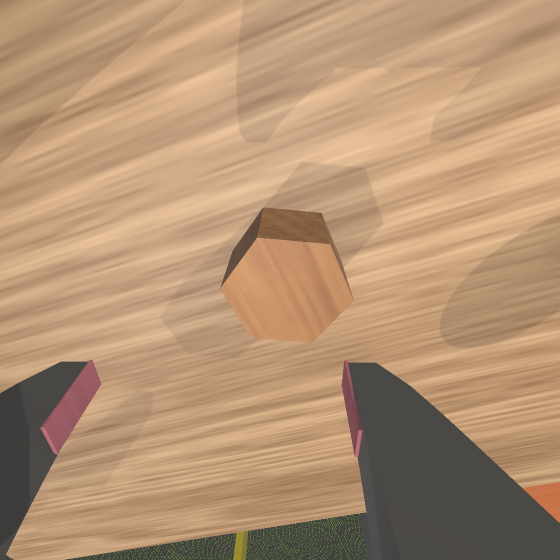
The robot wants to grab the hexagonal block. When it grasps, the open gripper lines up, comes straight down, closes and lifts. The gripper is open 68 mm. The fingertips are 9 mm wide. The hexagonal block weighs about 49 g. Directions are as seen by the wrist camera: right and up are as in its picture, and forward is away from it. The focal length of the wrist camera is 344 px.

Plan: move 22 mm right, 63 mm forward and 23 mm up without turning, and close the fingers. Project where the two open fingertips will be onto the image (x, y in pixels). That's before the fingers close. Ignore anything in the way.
[216, 285] and [365, 285]

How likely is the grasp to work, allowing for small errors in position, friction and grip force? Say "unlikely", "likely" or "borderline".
likely
